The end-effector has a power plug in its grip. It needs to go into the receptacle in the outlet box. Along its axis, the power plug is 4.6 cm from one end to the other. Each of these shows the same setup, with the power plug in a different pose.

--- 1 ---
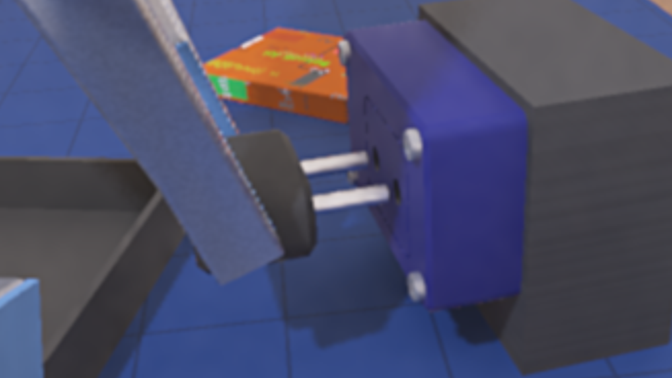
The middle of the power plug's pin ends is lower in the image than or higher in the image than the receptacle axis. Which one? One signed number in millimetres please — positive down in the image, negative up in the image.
0.0
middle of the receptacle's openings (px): (386, 174)

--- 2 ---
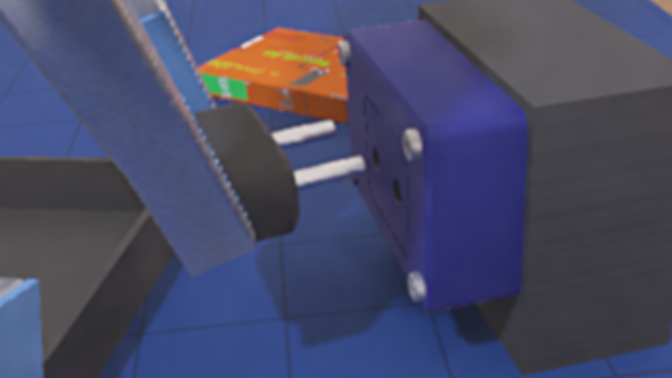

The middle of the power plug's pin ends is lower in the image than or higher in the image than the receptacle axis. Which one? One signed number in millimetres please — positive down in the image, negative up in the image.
-8.4
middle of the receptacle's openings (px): (386, 174)

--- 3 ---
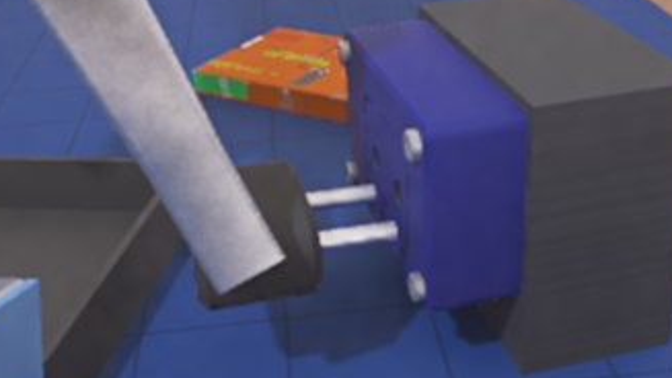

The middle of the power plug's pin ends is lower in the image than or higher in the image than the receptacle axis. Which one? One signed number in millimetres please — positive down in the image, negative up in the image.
8.6
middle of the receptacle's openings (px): (386, 174)

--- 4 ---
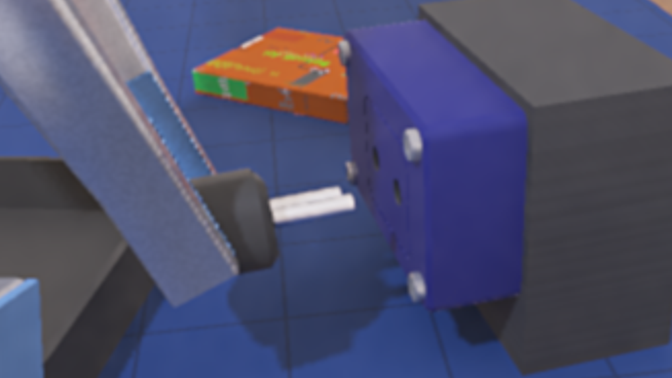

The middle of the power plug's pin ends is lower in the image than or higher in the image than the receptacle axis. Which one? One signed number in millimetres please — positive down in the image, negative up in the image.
4.2
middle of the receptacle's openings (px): (386, 174)

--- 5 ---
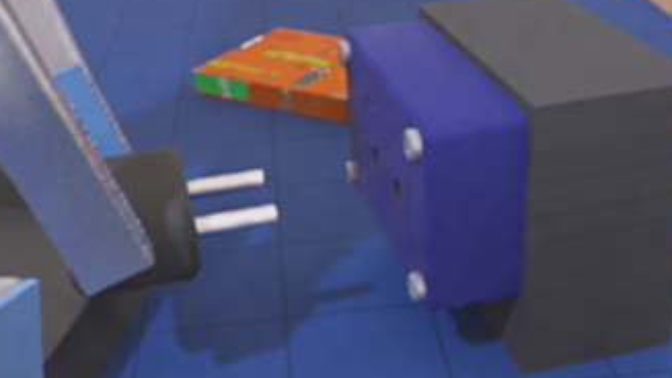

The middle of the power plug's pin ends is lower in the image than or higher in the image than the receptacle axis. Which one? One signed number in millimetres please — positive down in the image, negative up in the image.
0.3
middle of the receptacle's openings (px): (386, 174)

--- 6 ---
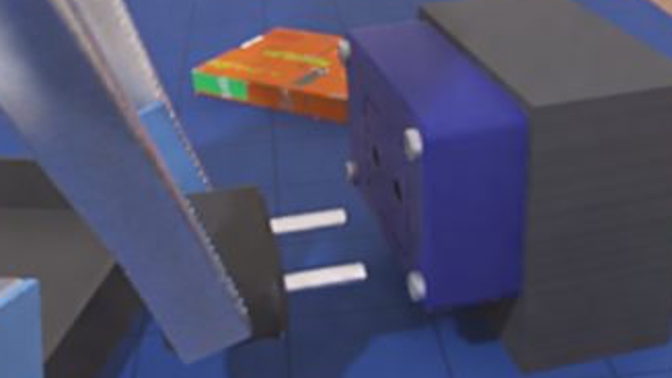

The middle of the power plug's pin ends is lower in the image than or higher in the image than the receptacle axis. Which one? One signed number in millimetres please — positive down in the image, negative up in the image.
15.1
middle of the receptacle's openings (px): (386, 174)

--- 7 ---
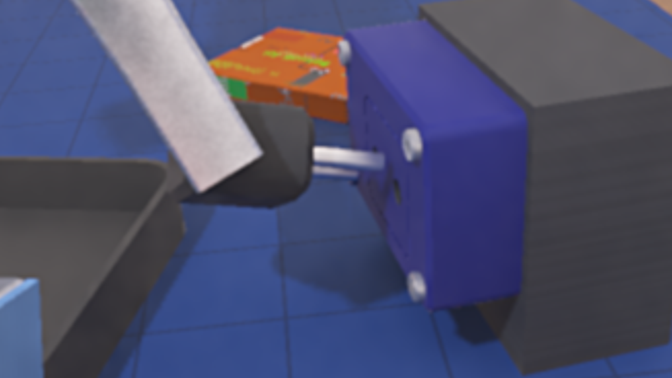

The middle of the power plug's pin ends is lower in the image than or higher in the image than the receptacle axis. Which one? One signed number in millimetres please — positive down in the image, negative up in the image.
-2.3
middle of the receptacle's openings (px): (386, 174)

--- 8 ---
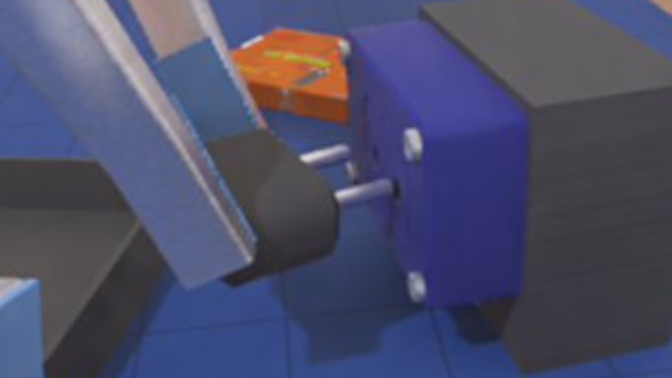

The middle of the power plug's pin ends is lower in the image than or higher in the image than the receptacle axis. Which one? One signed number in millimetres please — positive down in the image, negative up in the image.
-2.0
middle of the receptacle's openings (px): (386, 174)
